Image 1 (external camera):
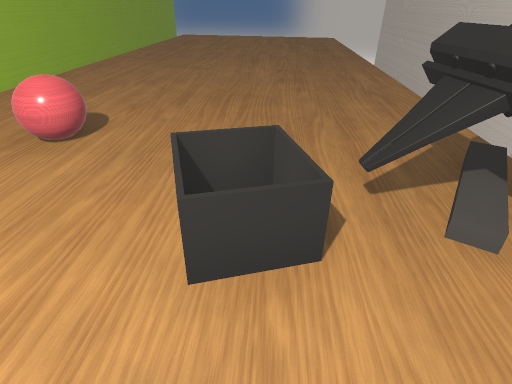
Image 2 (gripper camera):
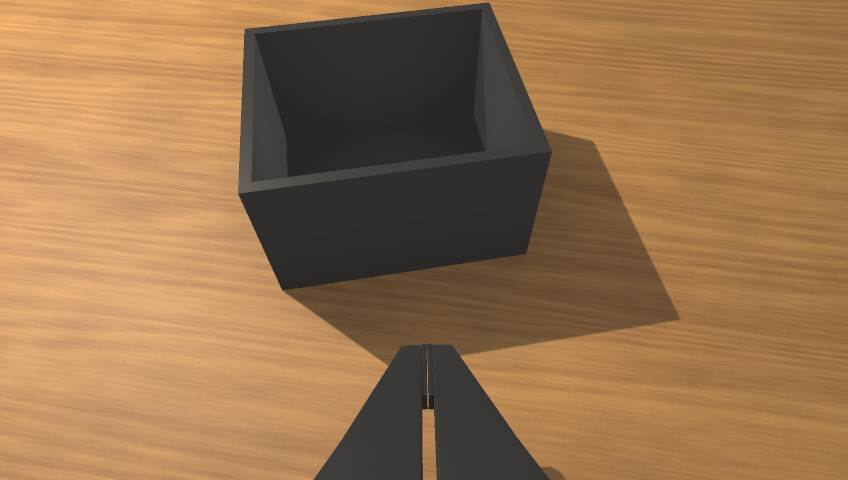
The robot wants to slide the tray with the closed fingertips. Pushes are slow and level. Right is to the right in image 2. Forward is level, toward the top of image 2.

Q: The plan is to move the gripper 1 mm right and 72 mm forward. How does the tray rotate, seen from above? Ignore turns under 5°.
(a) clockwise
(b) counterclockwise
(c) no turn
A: b

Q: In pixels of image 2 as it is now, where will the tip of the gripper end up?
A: (427, 164)

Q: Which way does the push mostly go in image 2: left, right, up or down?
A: up

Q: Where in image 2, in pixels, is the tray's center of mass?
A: (388, 153)

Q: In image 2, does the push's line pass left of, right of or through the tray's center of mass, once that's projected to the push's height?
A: Right of it

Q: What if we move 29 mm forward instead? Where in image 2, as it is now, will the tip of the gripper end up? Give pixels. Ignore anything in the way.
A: (426, 264)

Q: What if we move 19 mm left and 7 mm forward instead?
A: (363, 328)

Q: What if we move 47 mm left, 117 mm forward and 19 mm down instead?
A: (320, 119)

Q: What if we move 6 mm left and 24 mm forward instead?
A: (408, 277)

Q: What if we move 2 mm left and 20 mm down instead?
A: (420, 376)

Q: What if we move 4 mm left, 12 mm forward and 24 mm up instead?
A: (411, 270)

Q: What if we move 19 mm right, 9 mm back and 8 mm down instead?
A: (493, 390)

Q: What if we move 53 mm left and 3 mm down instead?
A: (247, 356)
